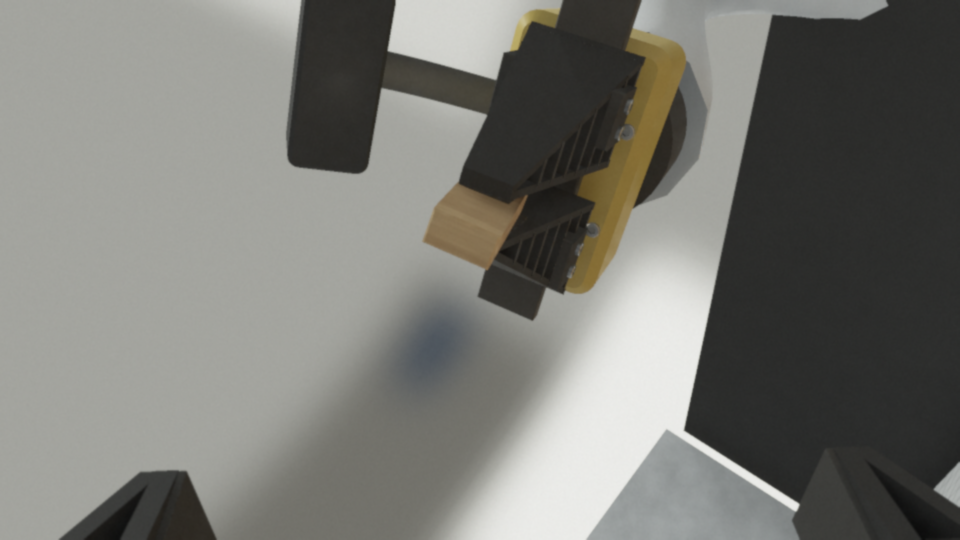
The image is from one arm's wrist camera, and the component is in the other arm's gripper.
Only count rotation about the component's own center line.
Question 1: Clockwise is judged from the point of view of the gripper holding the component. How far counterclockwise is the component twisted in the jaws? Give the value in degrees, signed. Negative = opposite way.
5

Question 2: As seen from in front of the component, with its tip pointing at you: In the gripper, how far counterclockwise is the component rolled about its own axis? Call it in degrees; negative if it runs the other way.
-5
